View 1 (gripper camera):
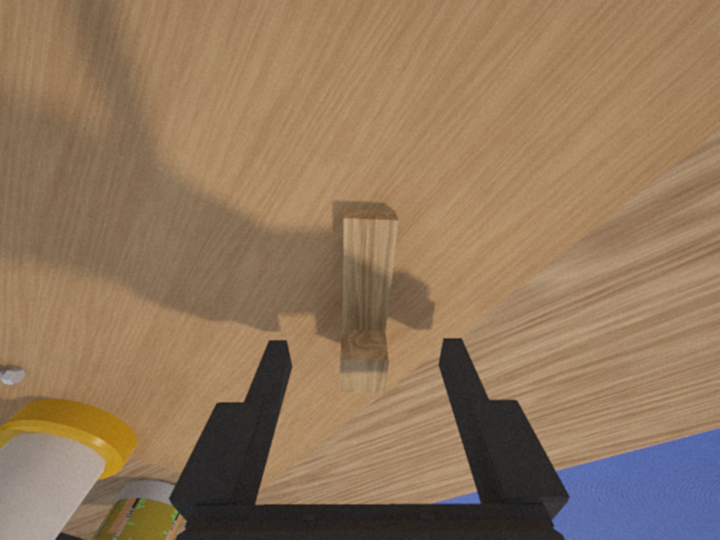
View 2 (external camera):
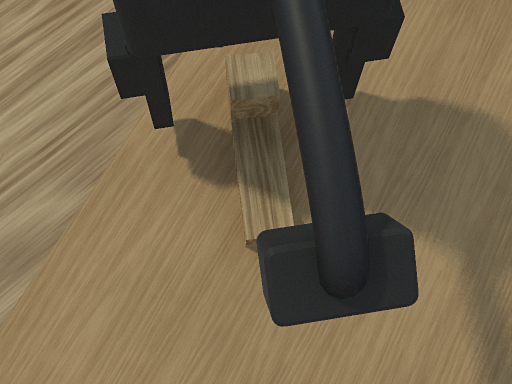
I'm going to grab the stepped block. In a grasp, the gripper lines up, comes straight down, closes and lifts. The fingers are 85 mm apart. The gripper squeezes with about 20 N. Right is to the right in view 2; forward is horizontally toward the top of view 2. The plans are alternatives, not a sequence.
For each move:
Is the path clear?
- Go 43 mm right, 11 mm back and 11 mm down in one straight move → No.
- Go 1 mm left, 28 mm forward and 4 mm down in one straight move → Yes.
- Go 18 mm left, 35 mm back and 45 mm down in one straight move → No.
